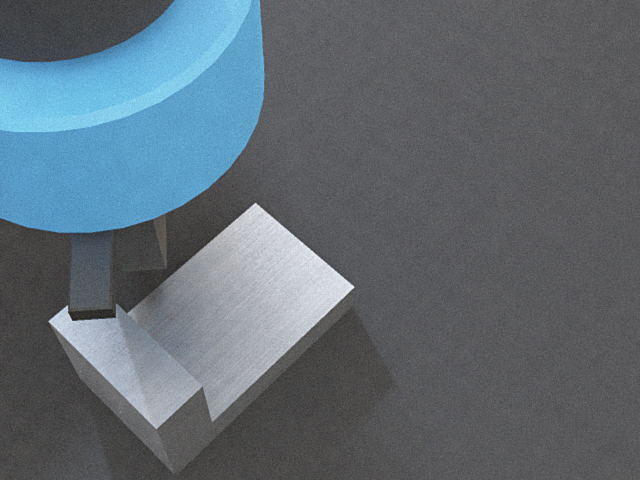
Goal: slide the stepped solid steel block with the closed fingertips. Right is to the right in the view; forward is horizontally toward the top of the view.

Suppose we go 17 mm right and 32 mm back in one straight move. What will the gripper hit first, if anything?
The stepped solid steel block
